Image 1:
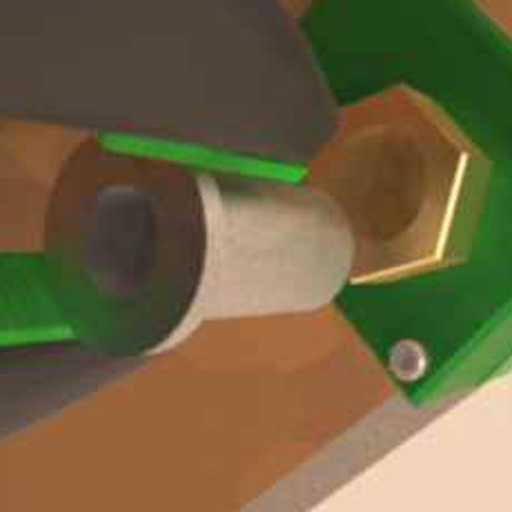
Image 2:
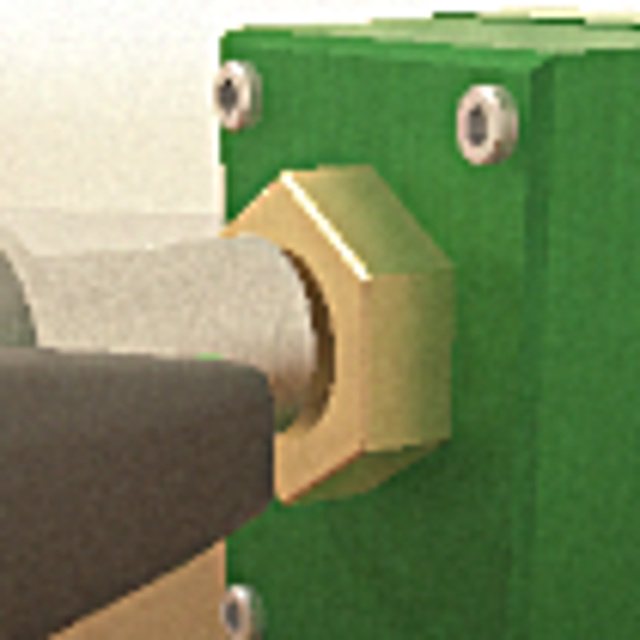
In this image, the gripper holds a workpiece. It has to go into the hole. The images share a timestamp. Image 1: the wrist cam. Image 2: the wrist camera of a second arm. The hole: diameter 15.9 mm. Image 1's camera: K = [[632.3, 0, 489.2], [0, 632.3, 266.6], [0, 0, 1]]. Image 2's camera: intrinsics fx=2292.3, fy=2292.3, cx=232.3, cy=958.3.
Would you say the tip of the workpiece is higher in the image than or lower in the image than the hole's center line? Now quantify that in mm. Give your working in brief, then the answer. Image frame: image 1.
Tip at [301, 248], hole at [374, 184]
Gap along the axis ≈ 8.7 mm
Pushed straight in, it lands at [343, 250]
Its miss has a component of 69.0 px toward the bottom of the picture
Scale that way ≈ 7.34 px/mm
Offset = 69.0 / 7.34 = 9.4 mm
Answer: 9.4 mm lower
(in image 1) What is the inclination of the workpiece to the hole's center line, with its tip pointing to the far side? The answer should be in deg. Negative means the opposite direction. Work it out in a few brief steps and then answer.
Tip at [301, 248]
20 mm back along its center line: [163, 242]
If it were straight, that would be at [162, 243]
The difference has a component of 0.6 px to the near side
At about 7.5 px/mm, that's 0.6 / 7.5 = 0.1 mm
Its rear end leans asin(0.1 / 20) = 0° that way
Answer: 0
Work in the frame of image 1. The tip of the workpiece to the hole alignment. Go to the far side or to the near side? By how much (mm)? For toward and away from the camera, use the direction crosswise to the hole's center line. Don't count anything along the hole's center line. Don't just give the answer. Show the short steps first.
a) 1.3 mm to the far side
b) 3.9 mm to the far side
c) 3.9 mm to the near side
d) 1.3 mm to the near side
Image 1: tip at [301, 248], hole at [374, 184]
Image 2: tip at [258, 337], hole at [282, 344]
Let g be the gap along the axis, d the offset away from image 1's camera, and s the offset downward in image 1
s ≈ 9.4 mm
In image 1 it looks 7.4 mm out along the axis: 0.56 g + 0.82 d - 0.08 s = 7.4
In image 2 it looks 1.8 mm out along the axis: 0.84 g - 0.25 d - 0.49 s = 1.8
Solving: g = 8.8 mm, d = 3.9 mm
Answer: c
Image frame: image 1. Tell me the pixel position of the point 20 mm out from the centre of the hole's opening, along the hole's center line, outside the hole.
[269, 162]
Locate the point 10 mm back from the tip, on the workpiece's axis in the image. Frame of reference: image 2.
[149, 351]
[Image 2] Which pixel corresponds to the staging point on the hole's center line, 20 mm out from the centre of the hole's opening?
[75, 371]
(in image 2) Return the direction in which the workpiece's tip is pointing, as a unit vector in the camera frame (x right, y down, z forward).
[0.85, -0.23, 0.48]
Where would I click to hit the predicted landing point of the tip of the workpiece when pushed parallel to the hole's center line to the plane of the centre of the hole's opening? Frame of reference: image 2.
[348, 326]
